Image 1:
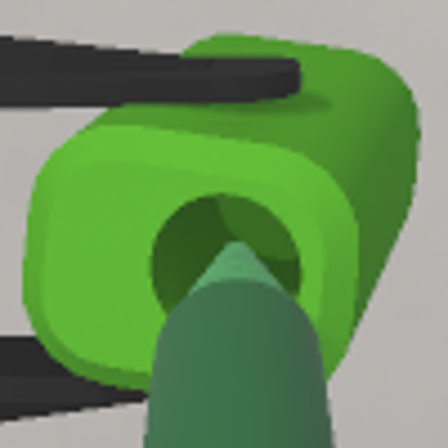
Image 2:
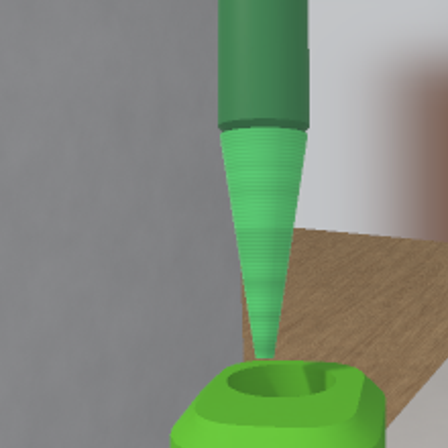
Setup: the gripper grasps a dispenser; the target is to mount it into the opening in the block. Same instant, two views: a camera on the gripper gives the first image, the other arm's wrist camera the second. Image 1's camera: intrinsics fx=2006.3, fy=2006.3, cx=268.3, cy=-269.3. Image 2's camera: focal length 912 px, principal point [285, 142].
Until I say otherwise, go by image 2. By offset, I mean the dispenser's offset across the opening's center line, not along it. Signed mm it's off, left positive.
2 mm

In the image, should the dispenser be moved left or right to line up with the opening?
Right

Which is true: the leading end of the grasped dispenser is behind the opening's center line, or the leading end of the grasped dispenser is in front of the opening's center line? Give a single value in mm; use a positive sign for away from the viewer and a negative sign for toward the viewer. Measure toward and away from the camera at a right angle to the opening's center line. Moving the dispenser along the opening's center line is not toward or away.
1

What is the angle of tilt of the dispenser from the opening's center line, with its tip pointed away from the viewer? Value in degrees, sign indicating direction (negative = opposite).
-11.6

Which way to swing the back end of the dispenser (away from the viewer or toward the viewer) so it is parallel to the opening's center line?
Toward
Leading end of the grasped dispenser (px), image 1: [236, 254]
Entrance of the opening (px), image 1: [225, 270]
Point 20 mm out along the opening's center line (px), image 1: [167, 349]
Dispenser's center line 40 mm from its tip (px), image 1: [238, 432]
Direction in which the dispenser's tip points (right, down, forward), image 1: [-0.02, 0.00, 1.00]
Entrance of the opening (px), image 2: [281, 379]
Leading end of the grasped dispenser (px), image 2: [264, 357]
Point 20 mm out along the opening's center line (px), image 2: [280, 204]
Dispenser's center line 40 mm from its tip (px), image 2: [263, 22]
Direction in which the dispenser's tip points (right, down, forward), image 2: [0.01, 0.99, -0.16]
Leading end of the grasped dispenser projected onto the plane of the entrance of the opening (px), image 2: [264, 376]
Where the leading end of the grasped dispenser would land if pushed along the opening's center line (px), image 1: [242, 247]
